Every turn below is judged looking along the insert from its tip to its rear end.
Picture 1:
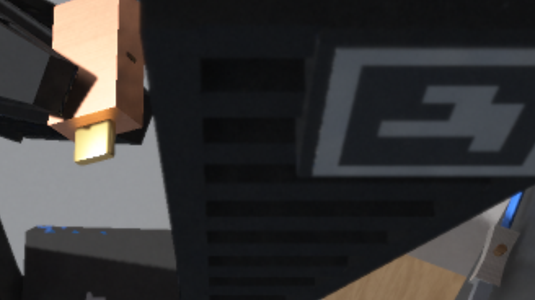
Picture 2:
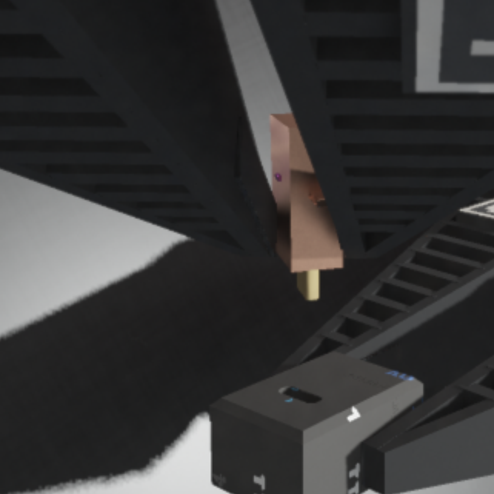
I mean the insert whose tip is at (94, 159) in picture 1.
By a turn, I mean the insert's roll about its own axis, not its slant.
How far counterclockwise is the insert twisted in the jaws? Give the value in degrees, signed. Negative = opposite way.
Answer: -20
